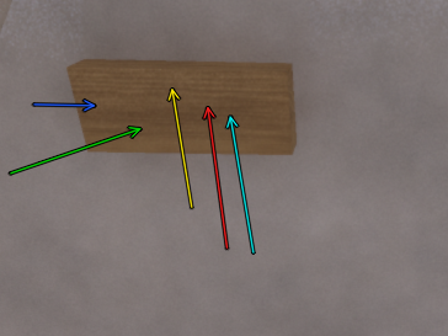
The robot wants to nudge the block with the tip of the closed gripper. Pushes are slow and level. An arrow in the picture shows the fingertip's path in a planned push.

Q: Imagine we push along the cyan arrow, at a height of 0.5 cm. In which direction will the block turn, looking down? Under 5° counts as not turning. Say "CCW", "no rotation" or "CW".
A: CCW
